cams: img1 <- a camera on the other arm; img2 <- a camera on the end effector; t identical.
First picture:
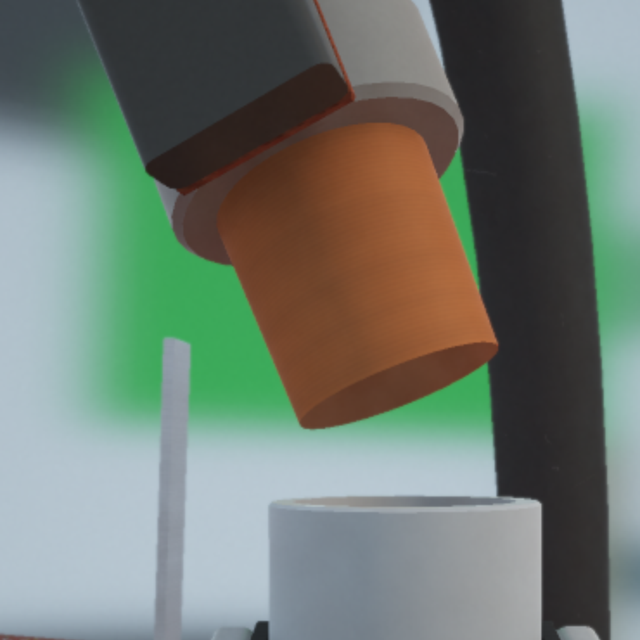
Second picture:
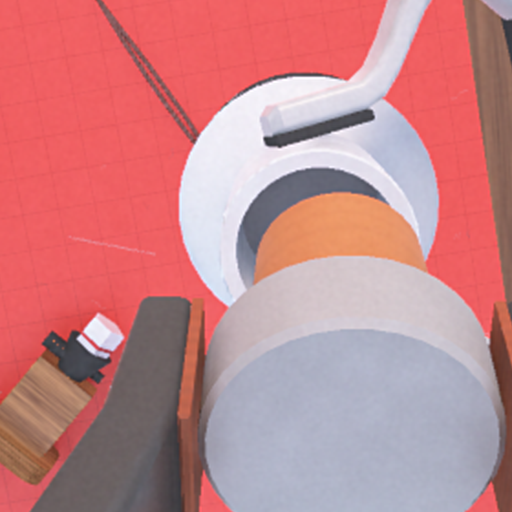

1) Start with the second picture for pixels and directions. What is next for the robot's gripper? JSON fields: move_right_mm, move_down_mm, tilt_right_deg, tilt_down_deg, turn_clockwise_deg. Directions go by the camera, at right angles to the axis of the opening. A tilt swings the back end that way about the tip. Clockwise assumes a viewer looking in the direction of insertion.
{"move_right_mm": -2.4, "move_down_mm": 0.0, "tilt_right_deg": 1, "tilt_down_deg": -22, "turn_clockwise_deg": 0}
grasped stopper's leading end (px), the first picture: (399, 388)
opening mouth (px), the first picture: (403, 500)
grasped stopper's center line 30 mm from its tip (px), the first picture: (312, 165)
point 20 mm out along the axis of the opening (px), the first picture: (403, 338)
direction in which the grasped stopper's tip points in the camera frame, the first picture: [0.35, 0.93, -0.10]
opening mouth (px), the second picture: (319, 250)
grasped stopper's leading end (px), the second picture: (339, 265)
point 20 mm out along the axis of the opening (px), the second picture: (325, 274)
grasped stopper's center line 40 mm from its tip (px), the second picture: (351, 441)
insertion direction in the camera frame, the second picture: [-0.02, -0.18, 0.98]
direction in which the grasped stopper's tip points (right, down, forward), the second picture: [0.00, -0.53, 0.85]
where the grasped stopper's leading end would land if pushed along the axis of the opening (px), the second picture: (334, 250)
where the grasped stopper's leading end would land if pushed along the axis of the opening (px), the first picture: (399, 501)
